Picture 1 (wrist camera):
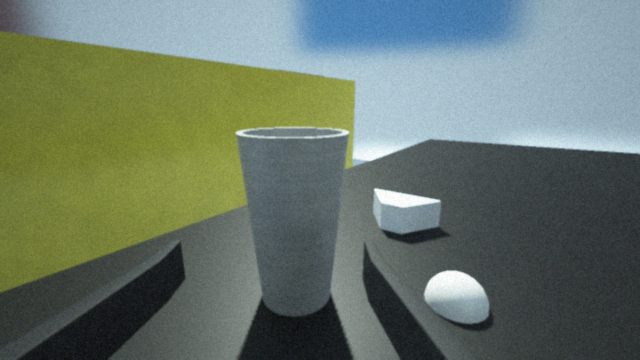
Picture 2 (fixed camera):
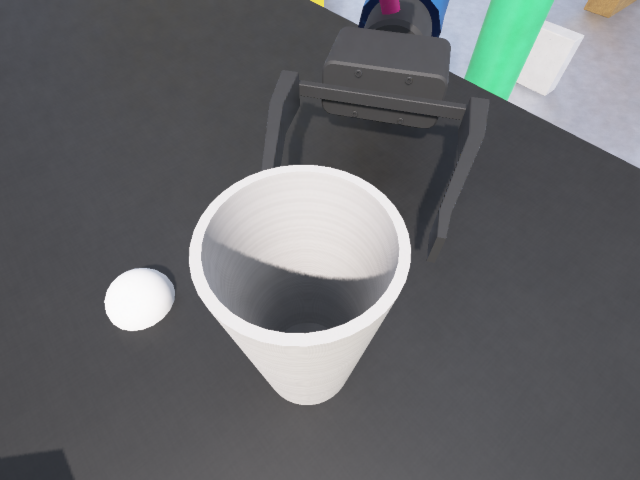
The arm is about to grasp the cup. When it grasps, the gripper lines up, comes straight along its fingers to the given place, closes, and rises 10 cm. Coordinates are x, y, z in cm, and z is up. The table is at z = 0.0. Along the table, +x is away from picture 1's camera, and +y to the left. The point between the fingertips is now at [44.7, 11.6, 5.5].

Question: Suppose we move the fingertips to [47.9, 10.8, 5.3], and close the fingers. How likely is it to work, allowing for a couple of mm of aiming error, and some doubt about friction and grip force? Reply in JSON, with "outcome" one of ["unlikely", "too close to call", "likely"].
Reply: {"outcome": "unlikely"}
